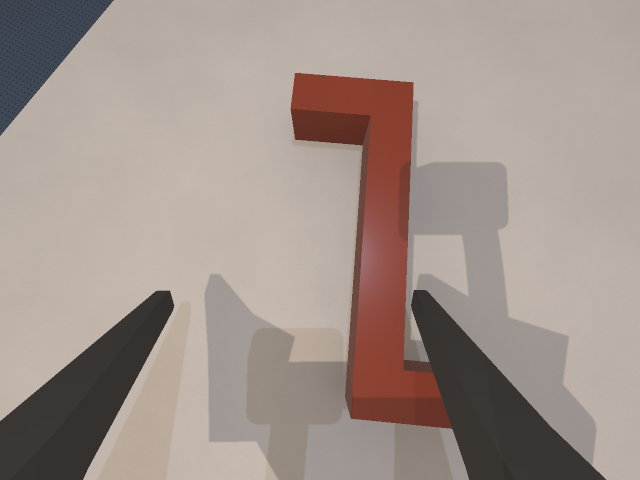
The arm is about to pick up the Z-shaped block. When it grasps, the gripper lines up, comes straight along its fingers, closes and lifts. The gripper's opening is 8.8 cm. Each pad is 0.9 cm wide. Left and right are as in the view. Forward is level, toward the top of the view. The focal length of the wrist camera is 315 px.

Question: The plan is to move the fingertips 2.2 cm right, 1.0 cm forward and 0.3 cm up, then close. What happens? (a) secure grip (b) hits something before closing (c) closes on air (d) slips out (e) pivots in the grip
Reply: a
